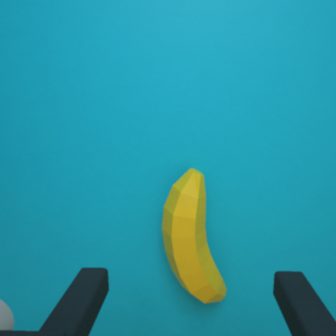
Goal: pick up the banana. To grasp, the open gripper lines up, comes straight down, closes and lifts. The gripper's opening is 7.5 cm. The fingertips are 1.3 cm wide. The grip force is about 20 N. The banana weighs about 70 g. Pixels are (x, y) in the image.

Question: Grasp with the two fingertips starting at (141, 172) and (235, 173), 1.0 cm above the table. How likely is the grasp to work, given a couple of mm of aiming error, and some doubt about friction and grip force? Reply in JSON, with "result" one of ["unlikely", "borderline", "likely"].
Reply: {"result": "unlikely"}
